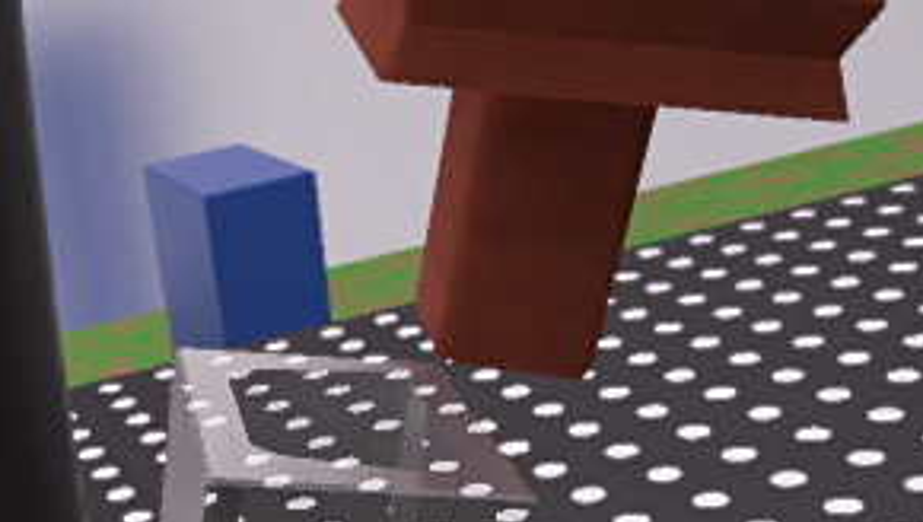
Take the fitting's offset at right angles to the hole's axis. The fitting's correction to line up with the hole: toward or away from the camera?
Toward
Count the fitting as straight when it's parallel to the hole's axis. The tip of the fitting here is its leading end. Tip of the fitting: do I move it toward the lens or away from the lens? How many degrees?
Toward the lens, 2°
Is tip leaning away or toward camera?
away
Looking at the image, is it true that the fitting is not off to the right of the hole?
No
